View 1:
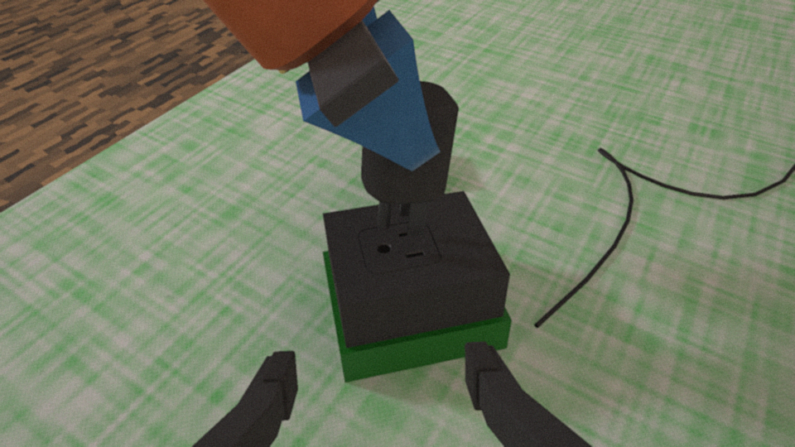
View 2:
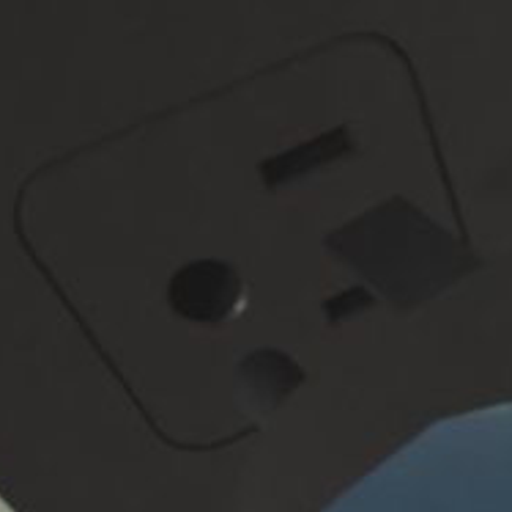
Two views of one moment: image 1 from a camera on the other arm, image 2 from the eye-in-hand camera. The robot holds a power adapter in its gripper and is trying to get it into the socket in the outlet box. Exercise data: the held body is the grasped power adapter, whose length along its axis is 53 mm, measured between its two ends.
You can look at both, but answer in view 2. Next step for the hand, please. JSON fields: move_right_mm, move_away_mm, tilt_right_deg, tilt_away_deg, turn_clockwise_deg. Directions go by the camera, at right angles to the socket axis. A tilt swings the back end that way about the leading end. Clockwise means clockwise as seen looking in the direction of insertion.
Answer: {"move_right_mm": -0.1, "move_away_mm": 0.0, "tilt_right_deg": -7, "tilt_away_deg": 2, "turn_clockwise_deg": 0}
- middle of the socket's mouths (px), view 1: (398,245)
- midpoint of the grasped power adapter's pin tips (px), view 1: (398,225)
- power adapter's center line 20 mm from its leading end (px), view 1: (402,181)
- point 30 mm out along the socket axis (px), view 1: (396,184)
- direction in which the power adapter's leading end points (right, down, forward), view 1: [-0.08, 0.81, 0.58]
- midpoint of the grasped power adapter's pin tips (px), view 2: (332,333)
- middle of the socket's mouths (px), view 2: (279,260)
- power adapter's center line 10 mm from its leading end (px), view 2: (402,401)
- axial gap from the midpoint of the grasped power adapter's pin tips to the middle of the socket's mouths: 10.2 mm
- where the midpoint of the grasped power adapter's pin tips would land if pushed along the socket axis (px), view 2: (281,259)
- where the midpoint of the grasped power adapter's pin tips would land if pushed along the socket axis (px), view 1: (398,245)

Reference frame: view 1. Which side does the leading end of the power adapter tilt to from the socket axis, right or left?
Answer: left

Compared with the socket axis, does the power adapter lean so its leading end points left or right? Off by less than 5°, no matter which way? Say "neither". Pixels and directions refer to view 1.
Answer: left
